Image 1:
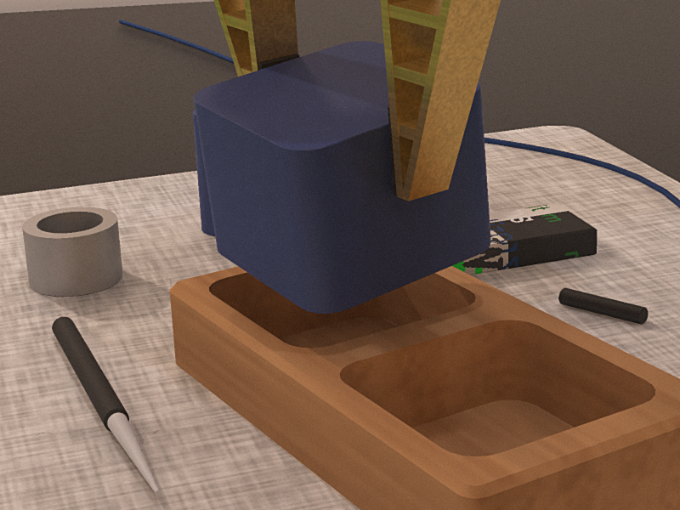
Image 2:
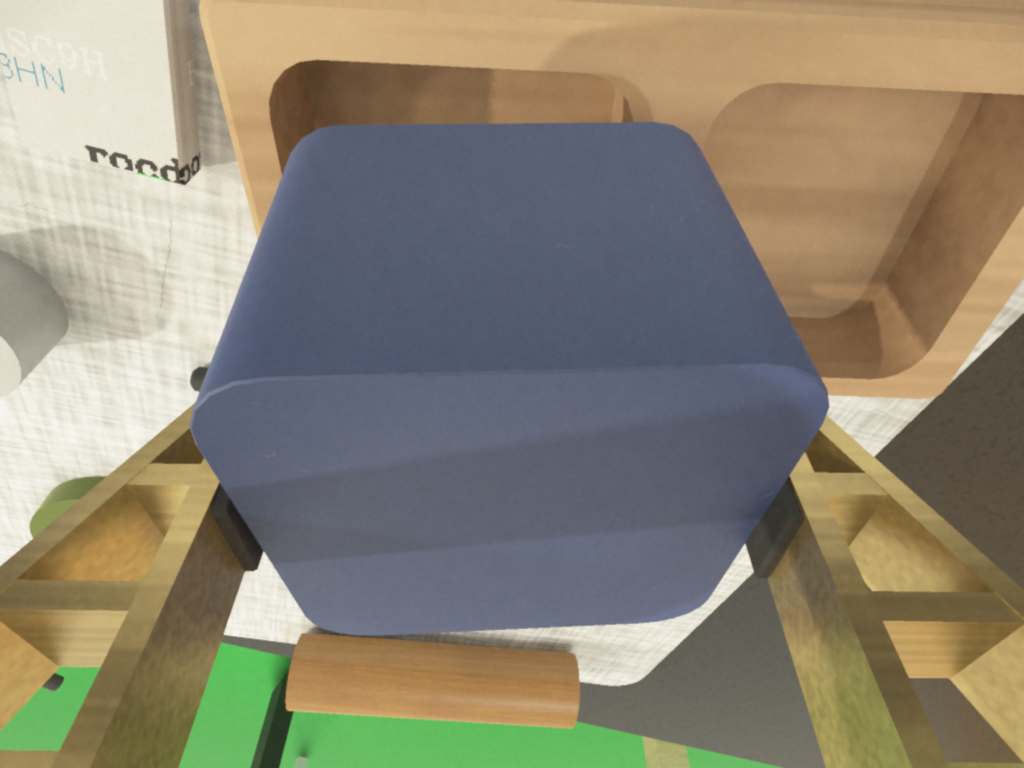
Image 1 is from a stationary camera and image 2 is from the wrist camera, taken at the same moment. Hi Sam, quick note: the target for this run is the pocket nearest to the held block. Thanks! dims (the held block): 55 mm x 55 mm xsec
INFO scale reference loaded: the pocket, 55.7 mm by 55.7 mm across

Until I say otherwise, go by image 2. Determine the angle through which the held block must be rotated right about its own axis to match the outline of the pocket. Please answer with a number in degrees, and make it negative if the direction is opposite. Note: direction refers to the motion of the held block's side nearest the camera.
2

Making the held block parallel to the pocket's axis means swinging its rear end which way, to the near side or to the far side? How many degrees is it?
6° to the near side

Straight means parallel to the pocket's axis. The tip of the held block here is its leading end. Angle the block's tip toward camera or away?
away

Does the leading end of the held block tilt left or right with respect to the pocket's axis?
Left

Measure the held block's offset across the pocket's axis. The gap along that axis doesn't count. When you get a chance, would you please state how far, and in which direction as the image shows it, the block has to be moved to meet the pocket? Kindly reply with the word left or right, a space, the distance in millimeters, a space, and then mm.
left 8.1 mm

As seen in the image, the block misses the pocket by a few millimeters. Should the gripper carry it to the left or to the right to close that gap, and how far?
To the left, 8.1 mm
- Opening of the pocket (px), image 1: [340, 292]
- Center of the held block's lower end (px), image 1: [351, 244]
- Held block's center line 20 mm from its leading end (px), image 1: [343, 173]
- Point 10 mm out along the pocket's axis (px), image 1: [338, 256]
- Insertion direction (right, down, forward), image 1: [0.04, 0.94, 0.35]
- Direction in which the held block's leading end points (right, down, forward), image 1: [0.10, 0.89, 0.45]
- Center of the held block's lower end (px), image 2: [498, 296]
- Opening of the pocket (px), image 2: [454, 241]
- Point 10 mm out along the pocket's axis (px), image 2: [450, 271]
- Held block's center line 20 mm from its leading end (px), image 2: [504, 392]
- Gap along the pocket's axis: 15.8 mm
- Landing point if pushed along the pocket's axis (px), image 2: [500, 246]
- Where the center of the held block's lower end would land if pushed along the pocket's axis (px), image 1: [354, 302]

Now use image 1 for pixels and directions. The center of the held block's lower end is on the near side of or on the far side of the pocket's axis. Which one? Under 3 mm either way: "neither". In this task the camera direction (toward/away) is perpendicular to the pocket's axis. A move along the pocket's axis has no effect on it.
Near side

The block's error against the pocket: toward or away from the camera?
Toward
